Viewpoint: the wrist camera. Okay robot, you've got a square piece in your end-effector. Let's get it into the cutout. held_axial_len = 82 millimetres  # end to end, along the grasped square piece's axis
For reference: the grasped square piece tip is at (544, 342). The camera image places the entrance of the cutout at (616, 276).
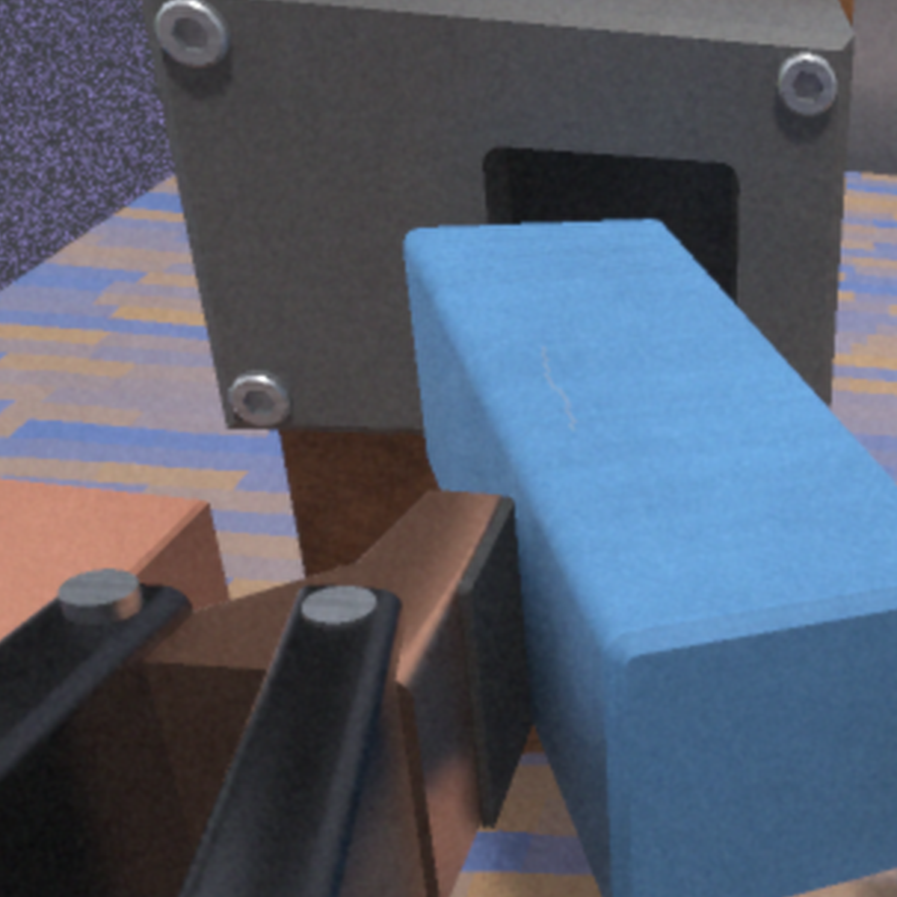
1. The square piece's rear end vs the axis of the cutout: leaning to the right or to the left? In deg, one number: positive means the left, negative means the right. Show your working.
Tip at (544, 342)
50 mm back along its center line: (675, 556)
If it were straight, that would be at (496, 562)
The difference has a component of 175.4 px to the right
At about 11.63 px/mm, that's 175.4 / 11.63 = 15.1 mm
Its rear end leans asin(15.1 / 50) = 18° that way, so its tip points to the left
So: -18
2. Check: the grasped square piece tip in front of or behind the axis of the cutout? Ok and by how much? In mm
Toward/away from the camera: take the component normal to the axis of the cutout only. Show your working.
Tip at (544, 342), cutout at (616, 276)
Gap along the axis ≈ 12.7 mm
Pushed straight in, it lands at (553, 302)
Its miss has a component of 40.1 px away from the viewer
Scale that way ≈ 7.67 px/mm
Offset = 40.1 / 7.67 = 5.2 mm
So: 5.2 mm behind
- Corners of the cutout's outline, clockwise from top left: (481, 145), (740, 163), (735, 391), (500, 382)
